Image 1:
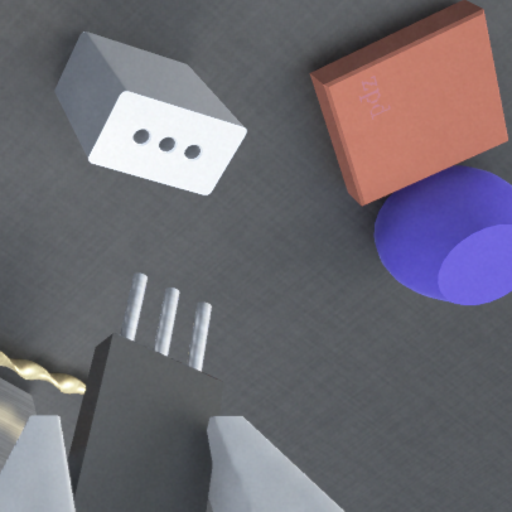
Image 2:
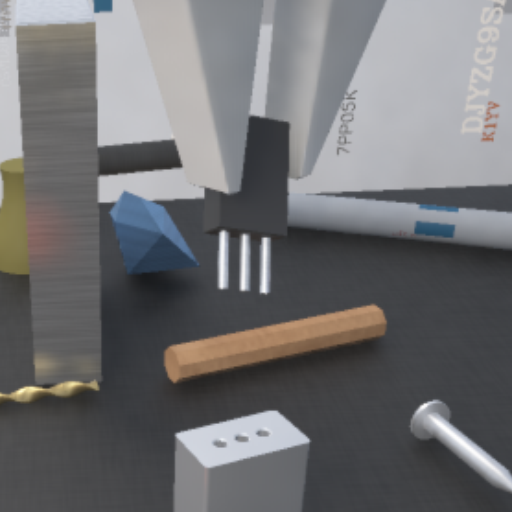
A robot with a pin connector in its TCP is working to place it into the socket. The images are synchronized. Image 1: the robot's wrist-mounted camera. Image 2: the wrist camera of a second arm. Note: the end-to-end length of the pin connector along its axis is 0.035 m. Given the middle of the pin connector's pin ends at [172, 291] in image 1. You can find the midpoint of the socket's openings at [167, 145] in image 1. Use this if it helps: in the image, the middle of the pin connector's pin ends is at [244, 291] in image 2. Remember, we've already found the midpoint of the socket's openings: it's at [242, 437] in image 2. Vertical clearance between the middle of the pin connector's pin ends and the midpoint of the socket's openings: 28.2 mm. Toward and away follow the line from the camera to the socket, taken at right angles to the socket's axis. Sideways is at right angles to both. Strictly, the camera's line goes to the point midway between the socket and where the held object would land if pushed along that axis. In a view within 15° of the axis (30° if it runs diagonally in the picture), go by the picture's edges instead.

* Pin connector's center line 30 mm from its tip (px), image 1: [132, 498]
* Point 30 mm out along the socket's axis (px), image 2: [251, 306]
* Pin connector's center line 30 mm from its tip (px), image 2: [247, 146]
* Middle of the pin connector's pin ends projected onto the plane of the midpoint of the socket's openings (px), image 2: [236, 409]
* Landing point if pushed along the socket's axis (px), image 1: [117, 188]

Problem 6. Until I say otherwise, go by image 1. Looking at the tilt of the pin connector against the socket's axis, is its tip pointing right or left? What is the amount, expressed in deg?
Right, 33°

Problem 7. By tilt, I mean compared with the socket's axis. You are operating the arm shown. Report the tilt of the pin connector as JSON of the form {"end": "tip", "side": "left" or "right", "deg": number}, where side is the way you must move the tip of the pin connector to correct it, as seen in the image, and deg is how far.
{"end": "tip", "side": "left", "deg": 33}

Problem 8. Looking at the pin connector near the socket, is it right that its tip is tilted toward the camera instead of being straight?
Yes

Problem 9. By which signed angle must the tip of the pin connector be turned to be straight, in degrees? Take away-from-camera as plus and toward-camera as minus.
+7°

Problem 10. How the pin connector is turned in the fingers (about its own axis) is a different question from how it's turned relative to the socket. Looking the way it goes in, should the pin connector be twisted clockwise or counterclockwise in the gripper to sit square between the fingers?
It should be twisted counterclockwise in the gripper.

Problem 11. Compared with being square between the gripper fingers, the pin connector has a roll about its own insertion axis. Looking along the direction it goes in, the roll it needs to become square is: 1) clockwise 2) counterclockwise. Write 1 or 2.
2

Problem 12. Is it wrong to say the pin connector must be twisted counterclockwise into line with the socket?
Yes

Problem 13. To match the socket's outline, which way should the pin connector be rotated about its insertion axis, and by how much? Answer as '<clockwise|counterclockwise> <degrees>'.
clockwise 2

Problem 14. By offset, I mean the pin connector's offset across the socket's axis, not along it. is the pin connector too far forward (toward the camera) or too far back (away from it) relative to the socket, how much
too far back, 2.7 mm

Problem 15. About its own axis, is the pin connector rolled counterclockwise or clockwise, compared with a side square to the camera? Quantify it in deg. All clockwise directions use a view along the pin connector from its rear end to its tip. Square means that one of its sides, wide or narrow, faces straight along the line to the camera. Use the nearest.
Clockwise, 22°
